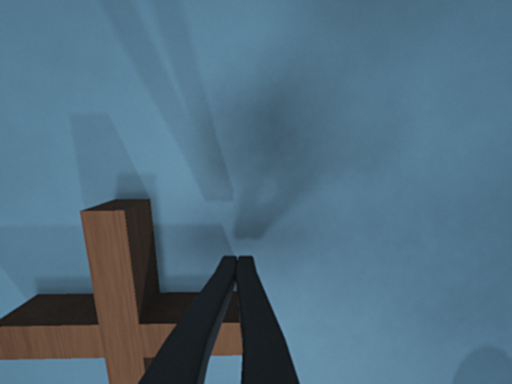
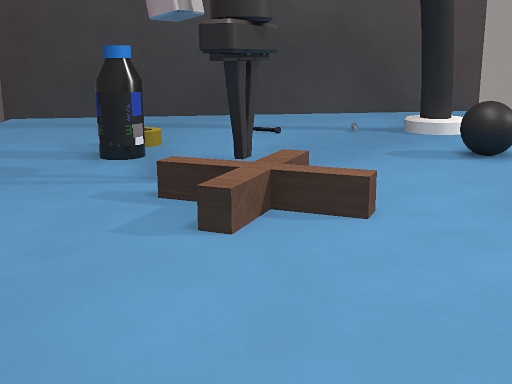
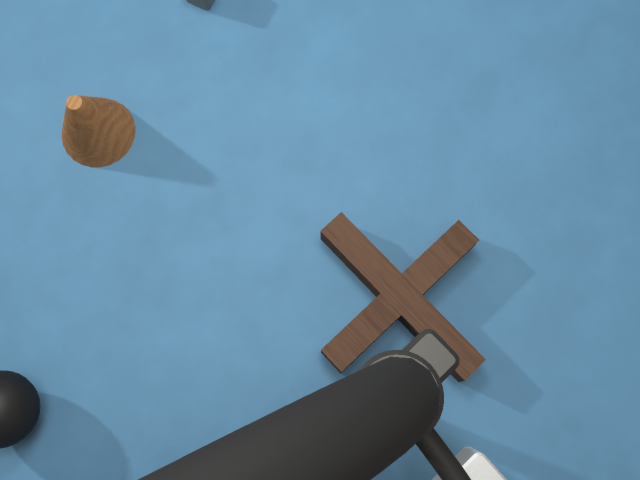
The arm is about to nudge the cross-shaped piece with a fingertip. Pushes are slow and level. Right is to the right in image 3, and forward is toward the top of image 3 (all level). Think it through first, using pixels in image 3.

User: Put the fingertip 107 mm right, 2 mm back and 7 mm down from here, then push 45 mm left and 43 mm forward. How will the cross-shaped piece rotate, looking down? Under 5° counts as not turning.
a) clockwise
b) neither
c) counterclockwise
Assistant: Center of mass: (399, 296)
Path: (509, 403) to (450, 348)
Looking along the push, its line passes 3 mm left of the center of mass.
That leaves almost no lever to turn it.
Answer: b
